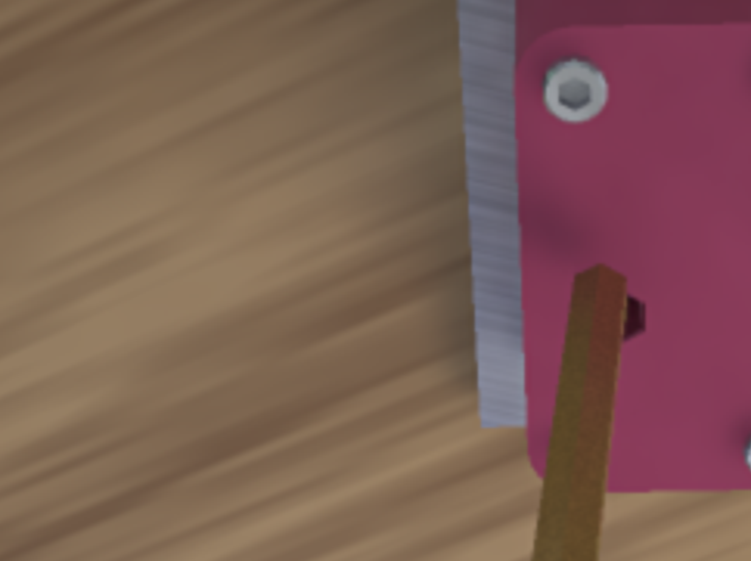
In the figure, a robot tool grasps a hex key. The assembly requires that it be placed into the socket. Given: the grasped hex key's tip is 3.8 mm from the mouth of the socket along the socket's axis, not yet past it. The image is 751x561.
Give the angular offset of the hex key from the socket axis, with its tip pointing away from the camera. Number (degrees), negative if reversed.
1.2
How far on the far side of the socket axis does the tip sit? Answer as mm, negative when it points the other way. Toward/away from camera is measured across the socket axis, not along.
-5
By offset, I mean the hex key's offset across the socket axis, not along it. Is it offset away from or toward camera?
Toward
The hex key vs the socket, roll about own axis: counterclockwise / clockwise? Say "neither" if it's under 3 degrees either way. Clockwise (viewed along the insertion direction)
neither
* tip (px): (600, 288)
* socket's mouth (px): (615, 317)
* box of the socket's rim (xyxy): [589, 291, 642, 342]
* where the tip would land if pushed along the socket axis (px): (599, 268)
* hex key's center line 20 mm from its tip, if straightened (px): (606, 401)
